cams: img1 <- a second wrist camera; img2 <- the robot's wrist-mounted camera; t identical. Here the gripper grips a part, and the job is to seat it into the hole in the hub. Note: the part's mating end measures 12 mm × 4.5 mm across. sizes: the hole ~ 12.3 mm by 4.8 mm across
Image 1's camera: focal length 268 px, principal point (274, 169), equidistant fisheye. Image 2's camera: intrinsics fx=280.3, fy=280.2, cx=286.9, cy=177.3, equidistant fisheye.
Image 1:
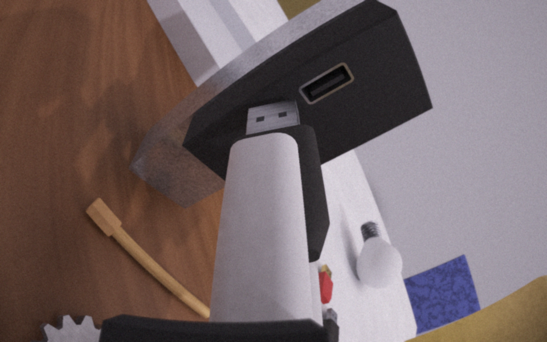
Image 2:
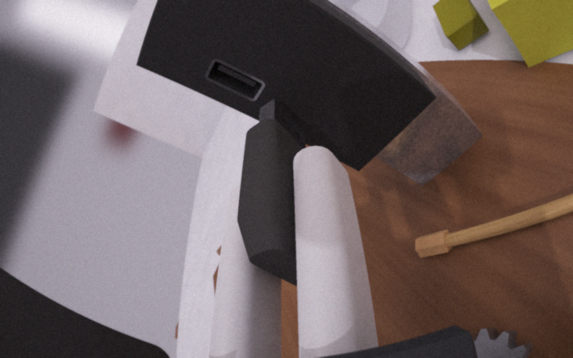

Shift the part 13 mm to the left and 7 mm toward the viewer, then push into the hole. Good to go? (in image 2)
Not yet. Tilt the part's back end 3° to the left, pivoting on its tip. Turn it 22° anticlockwise, as seen from its back end. Then make that move, and slide it straight in.
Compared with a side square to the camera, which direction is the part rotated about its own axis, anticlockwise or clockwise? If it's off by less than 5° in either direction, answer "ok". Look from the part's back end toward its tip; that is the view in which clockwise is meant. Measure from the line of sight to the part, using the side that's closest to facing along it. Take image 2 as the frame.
Anticlockwise
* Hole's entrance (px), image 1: (326, 83)
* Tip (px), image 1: (273, 110)
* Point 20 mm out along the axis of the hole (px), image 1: (344, 131)
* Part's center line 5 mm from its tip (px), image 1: (273, 122)
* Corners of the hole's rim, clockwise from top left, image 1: (300, 89), (343, 64), (352, 79), (310, 102)
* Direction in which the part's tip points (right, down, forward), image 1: [-0.01, -0.74, 0.67]
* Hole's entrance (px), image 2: (234, 80)
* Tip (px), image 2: (282, 119)
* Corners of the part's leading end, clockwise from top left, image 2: (259, 108), (274, 97), (304, 130), (289, 139)
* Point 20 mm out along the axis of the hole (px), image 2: (216, 131)
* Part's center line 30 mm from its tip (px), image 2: (287, 221)
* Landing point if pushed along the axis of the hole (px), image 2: (282, 114)
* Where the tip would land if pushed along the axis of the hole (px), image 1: (273, 105)
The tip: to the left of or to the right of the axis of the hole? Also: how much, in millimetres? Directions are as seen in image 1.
Left, 14 mm
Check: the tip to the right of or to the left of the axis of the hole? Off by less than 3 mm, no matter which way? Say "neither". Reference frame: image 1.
Left
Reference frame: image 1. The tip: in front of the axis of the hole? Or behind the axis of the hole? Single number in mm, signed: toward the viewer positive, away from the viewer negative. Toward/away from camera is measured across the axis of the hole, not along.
-3
